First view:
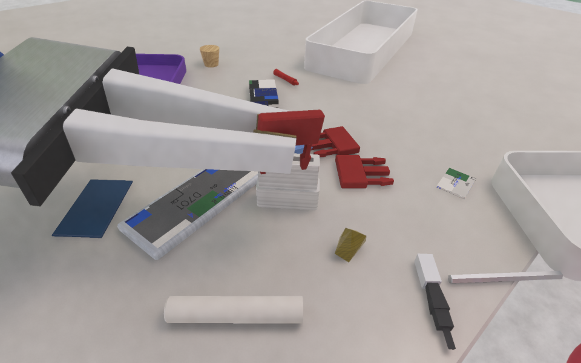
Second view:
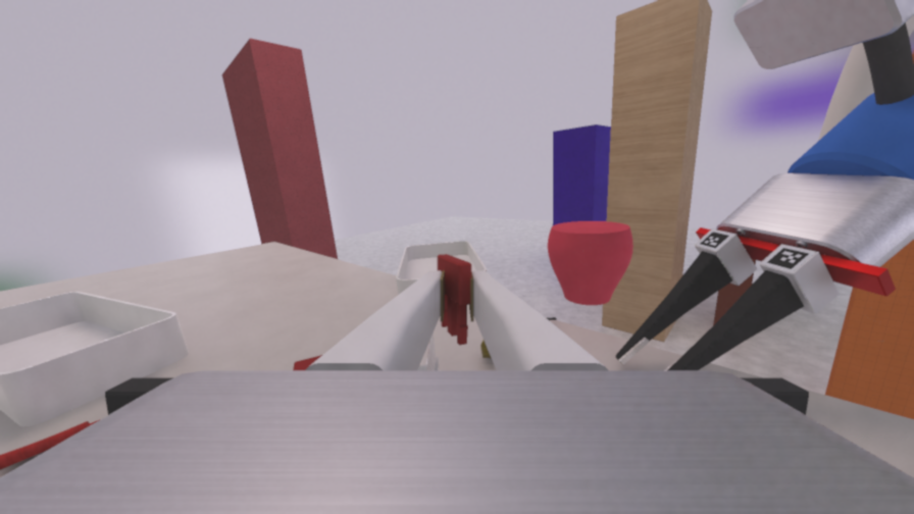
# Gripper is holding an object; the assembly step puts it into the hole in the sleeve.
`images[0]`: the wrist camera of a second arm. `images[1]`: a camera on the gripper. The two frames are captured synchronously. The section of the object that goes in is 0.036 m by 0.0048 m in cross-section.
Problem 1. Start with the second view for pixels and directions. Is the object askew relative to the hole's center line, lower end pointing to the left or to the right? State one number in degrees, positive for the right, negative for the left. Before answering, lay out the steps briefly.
Lower end at (453, 334)
30 mm back along its center line: (453, 284)
If it were straight, that would be at (449, 286)
The difference has a component of 4.4 px to the right
At about 1.74 px/mm, that's 4.4 / 1.74 = 2.5 mm
Its upper end leans asin(2.5 / 30) = 5° that way, so its lower end points to the left
Answer: -5

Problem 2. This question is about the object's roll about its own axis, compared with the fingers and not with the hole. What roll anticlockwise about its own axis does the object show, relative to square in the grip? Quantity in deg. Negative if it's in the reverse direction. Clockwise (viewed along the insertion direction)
21

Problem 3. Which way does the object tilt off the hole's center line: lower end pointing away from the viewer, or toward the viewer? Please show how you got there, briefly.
Lower end at (453, 334)
30 mm back along its center line: (453, 284)
If it were straight, that would be at (449, 286)
The difference has a component of 1.9 px away from the viewer
At about 0.6 px/mm, that's 1.9 / 0.6 = 3.2 mm
Its upper end leans asin(3.2 / 30) = 6° that way, so its lower end points toward the viewer
Answer: toward

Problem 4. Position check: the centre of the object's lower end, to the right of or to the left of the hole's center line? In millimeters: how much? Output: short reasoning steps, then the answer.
Lower end at (453, 334), hole at (418, 344)
Gap along the axis ≈ 6.4 mm
Pushed straight in, it lands at (453, 343)
Its miss has a component of 35.0 px to the right
Scale that way ≈ 1.67 px/mm
Offset = 35.0 / 1.67 = 21.0 mm
Answer: 21.0 mm right

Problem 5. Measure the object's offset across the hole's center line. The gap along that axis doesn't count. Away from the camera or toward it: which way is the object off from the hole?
toward

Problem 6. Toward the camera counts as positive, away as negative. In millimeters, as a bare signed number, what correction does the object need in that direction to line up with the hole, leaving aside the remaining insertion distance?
-4.9

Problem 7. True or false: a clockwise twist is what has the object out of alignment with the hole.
False
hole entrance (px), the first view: (288, 158)
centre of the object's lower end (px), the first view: (283, 169)
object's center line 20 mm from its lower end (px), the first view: (287, 147)
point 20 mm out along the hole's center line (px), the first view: (289, 135)
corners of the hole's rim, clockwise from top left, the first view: (264, 154), (313, 157), (313, 161), (263, 159)
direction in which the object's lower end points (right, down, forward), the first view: [-0.13, 0.70, 0.71]
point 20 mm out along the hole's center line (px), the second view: (415, 313)
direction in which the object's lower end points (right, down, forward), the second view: [0.00, 0.99, 0.14]
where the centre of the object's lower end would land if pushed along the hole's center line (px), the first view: (283, 176)
